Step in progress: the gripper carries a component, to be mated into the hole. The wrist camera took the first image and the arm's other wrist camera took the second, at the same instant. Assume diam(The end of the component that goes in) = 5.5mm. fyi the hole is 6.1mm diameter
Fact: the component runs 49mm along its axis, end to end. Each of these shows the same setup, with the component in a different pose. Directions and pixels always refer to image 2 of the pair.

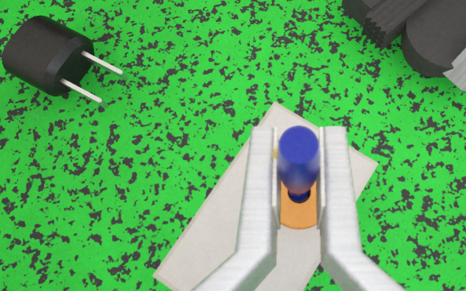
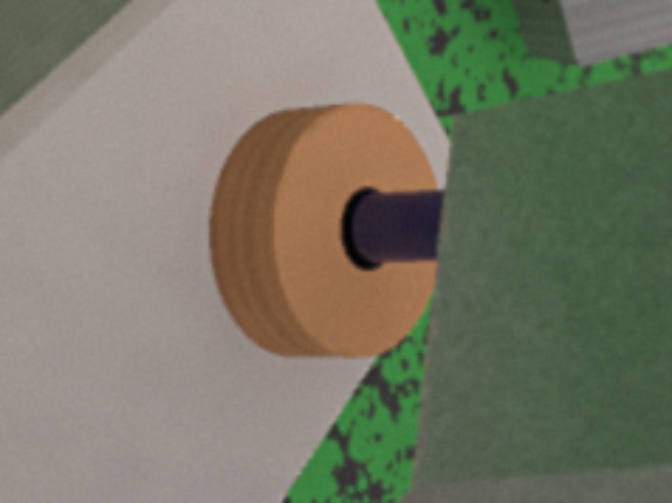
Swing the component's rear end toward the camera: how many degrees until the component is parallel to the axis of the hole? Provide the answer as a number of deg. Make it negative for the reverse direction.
0
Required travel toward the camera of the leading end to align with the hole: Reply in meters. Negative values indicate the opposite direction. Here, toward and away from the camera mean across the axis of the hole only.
-0.0002
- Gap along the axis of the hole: 0.0008 m

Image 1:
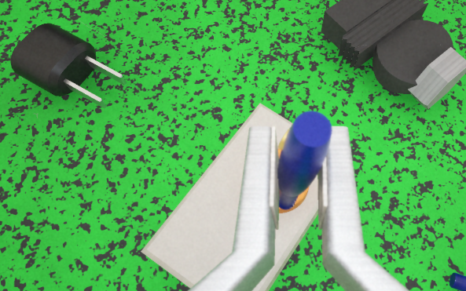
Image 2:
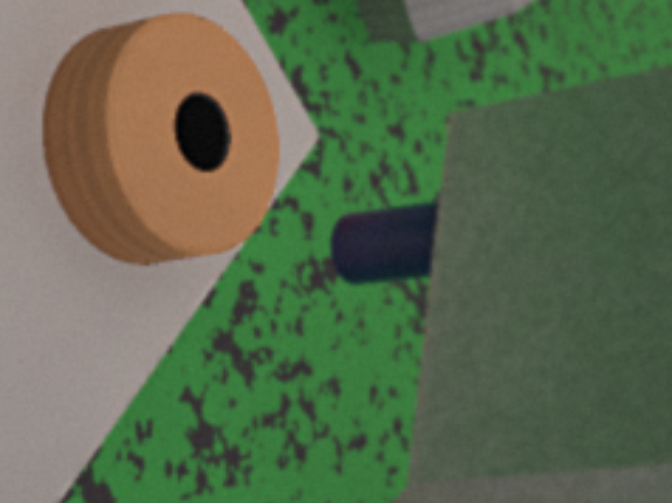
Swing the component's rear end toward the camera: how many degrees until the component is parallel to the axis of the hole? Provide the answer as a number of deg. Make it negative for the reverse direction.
3
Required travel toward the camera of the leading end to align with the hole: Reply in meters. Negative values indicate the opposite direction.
-0.0032
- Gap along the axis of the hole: 0.0145 m

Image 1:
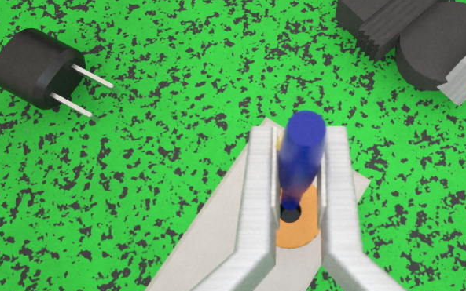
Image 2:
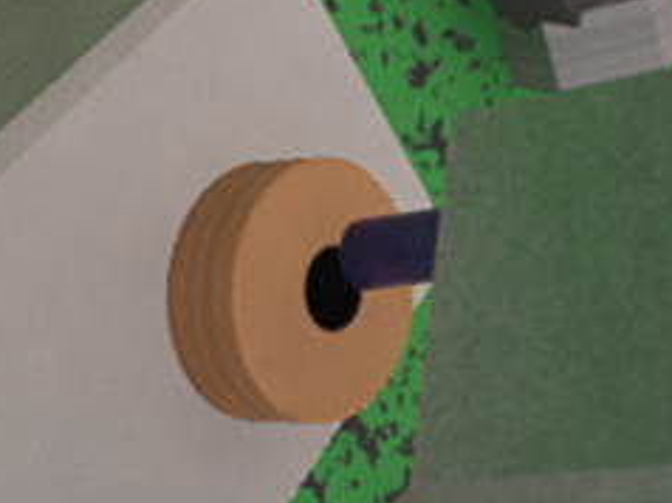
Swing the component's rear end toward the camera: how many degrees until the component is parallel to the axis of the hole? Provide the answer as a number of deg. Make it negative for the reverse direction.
6
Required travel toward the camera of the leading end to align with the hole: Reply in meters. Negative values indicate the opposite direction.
0.0009
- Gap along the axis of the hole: 0.0017 m

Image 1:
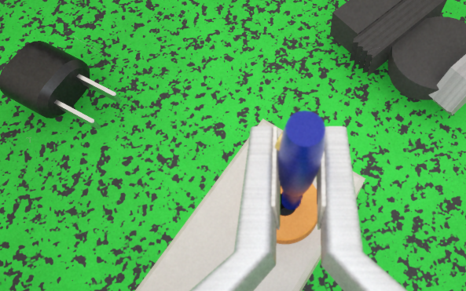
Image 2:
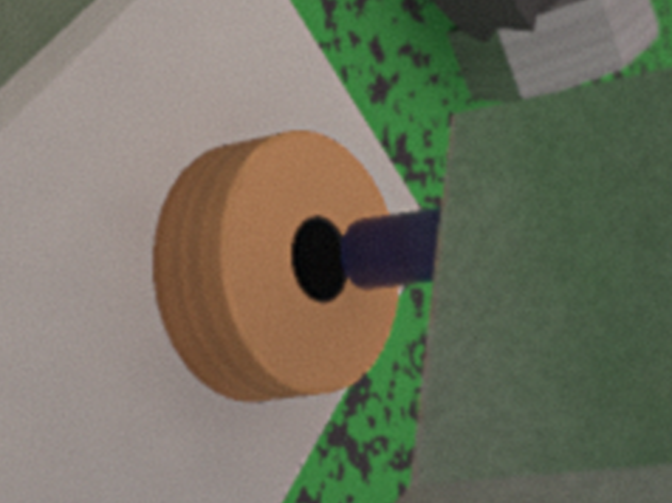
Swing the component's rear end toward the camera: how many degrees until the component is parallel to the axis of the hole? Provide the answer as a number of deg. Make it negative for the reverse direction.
4
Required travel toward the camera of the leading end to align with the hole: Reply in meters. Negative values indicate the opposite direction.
0.0018
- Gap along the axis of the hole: 0.0024 m

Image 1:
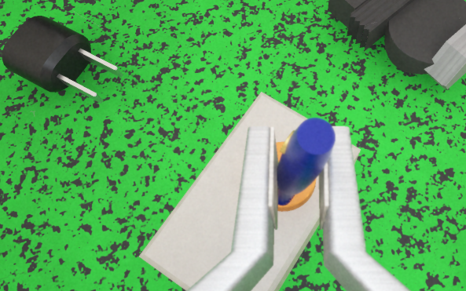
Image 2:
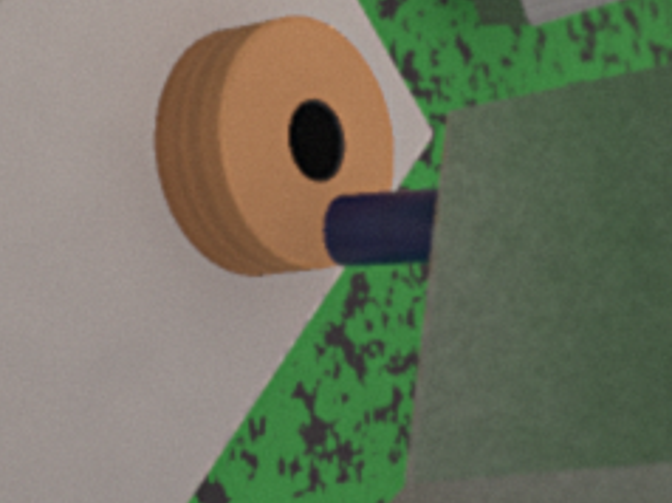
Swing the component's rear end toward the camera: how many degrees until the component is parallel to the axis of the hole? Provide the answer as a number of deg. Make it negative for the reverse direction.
8
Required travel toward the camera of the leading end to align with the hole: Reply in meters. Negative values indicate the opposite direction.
-0.0029
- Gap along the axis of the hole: 0.0036 m

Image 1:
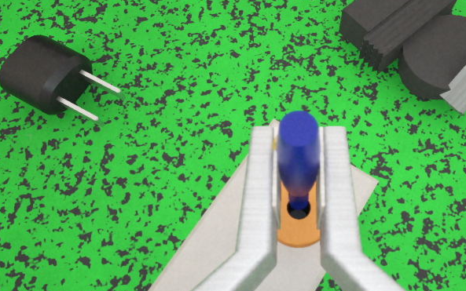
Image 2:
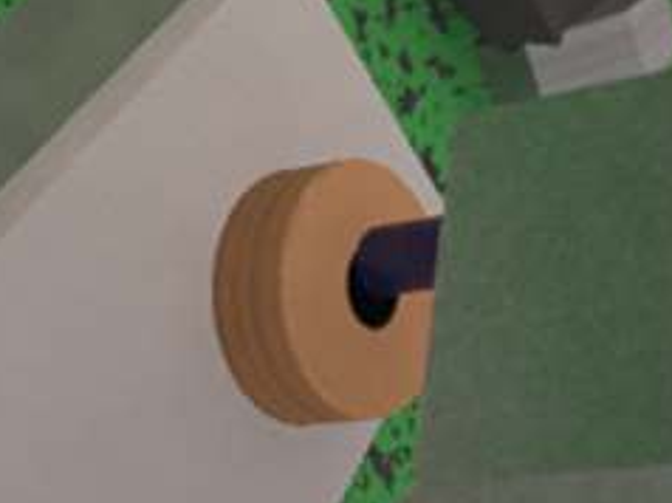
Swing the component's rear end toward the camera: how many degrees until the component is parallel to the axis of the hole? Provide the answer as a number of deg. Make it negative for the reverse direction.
-1
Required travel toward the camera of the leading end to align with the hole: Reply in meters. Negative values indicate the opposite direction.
0.0006
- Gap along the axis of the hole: 0.0002 m
